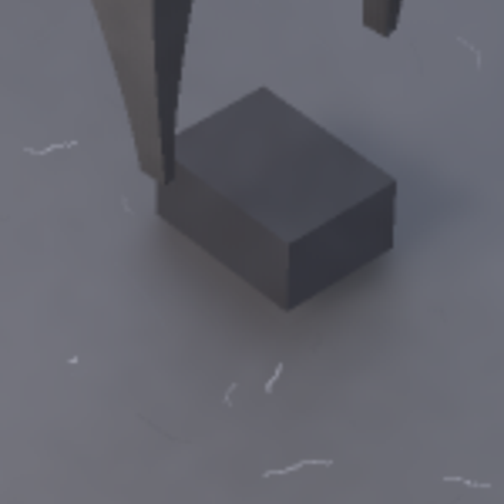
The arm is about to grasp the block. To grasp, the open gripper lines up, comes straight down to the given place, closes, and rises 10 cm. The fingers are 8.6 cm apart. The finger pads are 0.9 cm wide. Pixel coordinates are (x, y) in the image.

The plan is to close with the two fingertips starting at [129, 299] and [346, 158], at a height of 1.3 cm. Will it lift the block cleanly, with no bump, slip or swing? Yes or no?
Yes
